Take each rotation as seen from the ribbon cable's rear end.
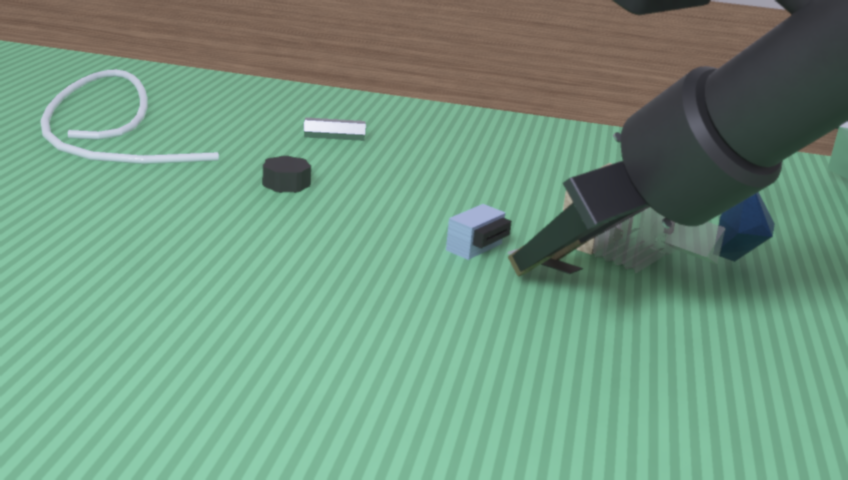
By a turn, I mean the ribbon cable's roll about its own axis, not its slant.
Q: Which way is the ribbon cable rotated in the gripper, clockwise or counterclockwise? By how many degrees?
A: Clockwise, 13°
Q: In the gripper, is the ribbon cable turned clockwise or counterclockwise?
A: Clockwise
